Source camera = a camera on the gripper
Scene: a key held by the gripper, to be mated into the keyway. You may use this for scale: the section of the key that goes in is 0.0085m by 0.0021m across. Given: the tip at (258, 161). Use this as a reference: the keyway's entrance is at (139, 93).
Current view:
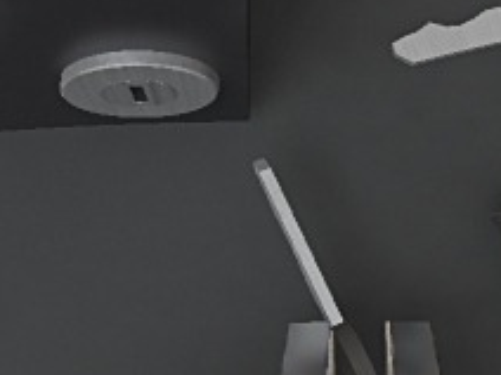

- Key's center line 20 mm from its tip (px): (303, 256)
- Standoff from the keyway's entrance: 11.3 mm
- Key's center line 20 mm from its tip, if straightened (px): (258, 266)
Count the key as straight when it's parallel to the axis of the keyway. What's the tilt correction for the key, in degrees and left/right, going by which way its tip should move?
24° right
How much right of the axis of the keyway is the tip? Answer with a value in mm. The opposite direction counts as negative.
22.4
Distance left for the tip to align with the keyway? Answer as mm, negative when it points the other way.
22.4
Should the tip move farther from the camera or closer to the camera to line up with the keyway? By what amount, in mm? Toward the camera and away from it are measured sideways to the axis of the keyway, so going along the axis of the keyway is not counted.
6.4 mm closer
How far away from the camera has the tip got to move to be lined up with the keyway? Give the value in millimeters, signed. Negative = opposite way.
-6.4
